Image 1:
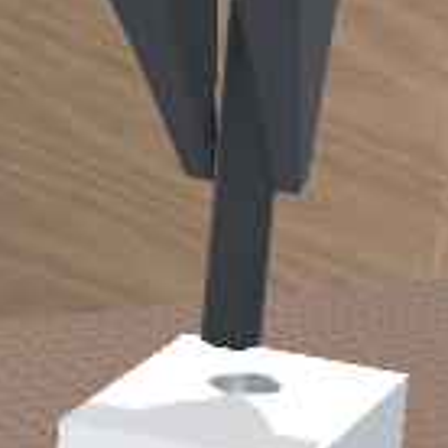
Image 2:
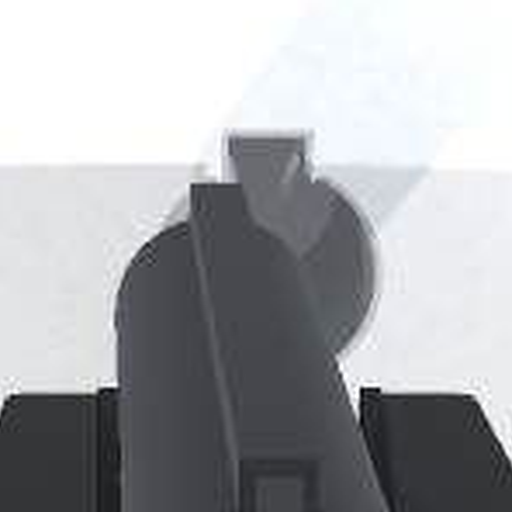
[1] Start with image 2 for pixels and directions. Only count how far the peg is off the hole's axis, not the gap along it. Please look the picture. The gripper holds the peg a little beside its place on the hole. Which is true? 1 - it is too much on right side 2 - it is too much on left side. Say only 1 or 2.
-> 2
